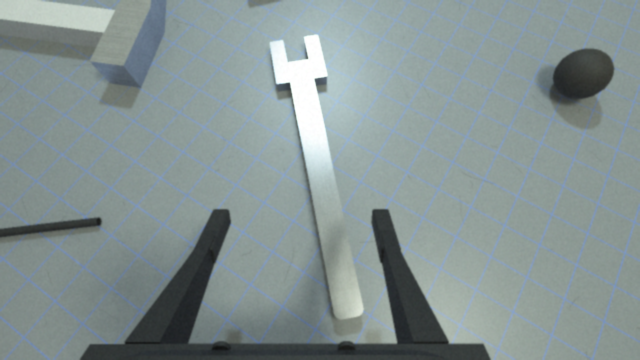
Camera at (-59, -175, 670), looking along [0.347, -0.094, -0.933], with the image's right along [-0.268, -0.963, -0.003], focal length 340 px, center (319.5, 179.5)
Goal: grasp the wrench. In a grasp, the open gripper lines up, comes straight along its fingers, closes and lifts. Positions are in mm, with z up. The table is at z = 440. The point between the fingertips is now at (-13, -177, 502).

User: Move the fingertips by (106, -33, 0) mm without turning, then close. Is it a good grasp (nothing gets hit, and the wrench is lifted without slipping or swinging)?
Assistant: No

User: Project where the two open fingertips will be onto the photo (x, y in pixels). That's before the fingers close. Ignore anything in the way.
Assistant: (252, 44) and (366, 44)

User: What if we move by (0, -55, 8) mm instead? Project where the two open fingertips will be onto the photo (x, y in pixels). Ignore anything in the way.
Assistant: (333, 182) and (476, 182)

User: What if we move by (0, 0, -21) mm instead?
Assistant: (239, 225) and (366, 225)
